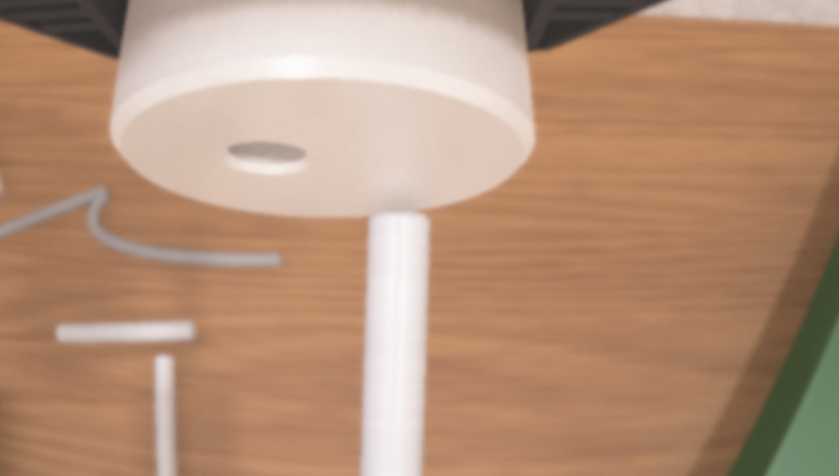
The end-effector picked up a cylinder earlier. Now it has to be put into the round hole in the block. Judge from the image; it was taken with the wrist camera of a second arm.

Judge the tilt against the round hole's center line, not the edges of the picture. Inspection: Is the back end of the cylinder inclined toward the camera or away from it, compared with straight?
The back end is inclined 9° away from the camera.
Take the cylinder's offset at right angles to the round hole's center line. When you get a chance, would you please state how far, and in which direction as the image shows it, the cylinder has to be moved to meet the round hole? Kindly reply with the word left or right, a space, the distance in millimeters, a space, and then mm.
left 16.0 mm
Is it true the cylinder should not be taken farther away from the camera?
Yes
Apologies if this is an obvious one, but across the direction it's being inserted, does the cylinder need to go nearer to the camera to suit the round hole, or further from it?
nearer
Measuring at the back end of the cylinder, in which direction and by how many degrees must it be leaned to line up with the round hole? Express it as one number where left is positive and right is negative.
-2°
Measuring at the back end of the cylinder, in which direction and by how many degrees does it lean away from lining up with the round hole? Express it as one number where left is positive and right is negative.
+2°
